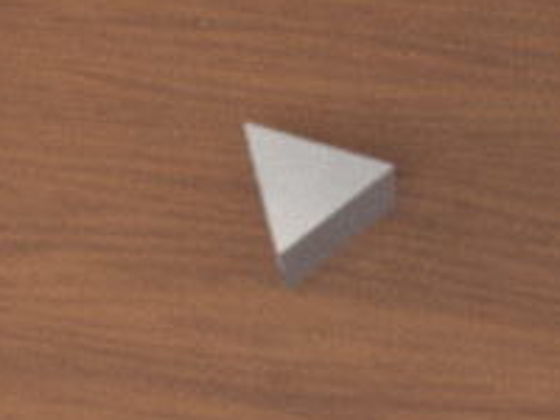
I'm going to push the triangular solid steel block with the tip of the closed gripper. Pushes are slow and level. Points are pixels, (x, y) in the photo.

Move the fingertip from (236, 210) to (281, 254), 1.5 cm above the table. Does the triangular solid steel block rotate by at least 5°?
Yes
